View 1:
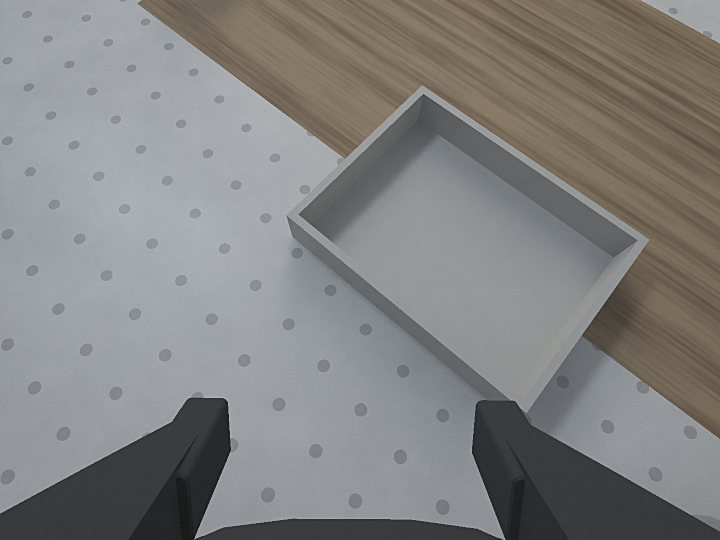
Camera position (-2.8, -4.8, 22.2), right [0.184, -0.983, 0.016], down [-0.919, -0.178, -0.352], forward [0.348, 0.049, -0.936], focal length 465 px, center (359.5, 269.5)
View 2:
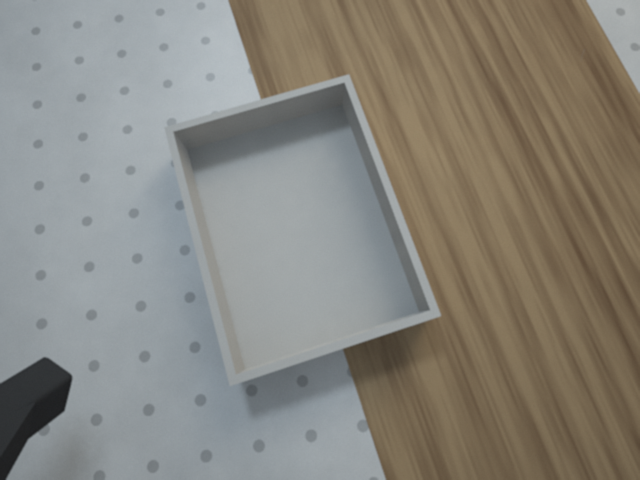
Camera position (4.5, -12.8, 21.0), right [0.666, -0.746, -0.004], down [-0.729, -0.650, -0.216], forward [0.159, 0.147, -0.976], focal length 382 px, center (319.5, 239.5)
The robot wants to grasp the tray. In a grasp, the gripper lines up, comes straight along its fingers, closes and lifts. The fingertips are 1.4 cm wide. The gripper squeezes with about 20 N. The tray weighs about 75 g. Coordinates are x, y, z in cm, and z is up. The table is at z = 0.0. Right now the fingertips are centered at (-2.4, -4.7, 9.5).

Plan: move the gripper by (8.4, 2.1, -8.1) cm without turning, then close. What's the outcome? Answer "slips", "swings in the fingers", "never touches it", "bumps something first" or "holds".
holds

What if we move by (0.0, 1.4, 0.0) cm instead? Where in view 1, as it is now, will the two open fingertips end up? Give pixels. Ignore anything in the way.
(176, 415) and (418, 417)

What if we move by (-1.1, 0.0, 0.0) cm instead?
(217, 471) and (468, 473)
